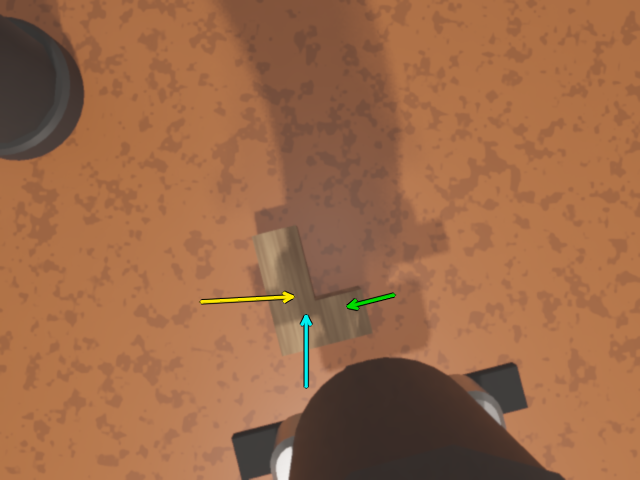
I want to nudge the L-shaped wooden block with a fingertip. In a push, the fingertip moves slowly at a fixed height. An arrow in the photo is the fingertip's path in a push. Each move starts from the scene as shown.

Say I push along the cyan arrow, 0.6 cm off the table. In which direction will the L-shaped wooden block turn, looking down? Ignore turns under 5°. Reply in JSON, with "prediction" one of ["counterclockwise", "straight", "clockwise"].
{"prediction": "straight"}

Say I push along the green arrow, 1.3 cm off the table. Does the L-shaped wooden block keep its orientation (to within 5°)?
No.
